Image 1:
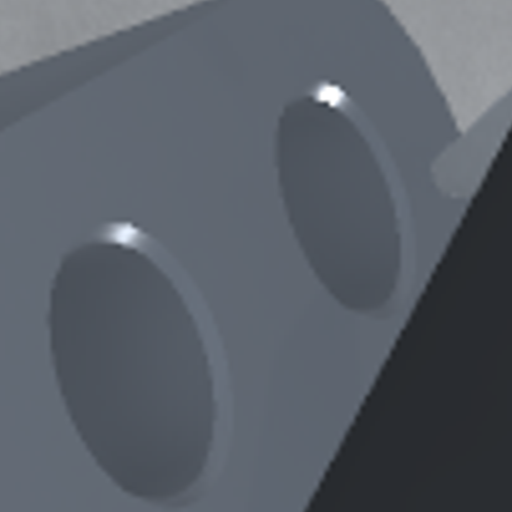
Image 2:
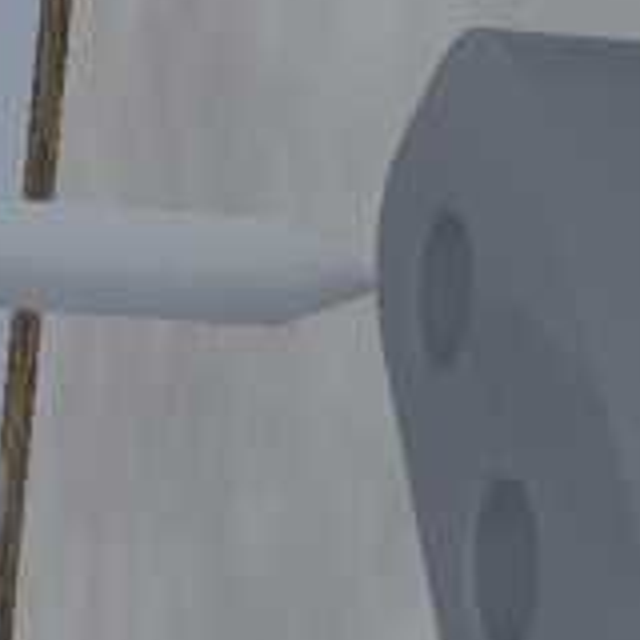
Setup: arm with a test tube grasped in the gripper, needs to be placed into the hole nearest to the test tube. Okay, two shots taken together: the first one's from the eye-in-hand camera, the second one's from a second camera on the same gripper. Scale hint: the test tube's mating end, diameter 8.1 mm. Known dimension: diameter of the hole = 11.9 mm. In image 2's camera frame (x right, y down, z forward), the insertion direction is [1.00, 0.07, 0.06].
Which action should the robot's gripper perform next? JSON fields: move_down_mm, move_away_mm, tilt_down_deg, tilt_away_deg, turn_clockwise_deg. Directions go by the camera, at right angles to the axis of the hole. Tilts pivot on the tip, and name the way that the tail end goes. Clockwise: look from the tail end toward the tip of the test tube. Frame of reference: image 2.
{"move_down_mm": 0.4, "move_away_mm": 0.4, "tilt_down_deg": 0, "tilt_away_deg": 0, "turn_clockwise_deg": 0}
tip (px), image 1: [442, 177]
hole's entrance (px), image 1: [348, 200]
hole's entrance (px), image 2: [439, 290]
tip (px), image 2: [373, 280]
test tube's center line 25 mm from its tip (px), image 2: [41, 256]
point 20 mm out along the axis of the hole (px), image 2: [175, 271]
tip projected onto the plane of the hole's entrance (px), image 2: [441, 285]
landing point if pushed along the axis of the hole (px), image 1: [353, 209]
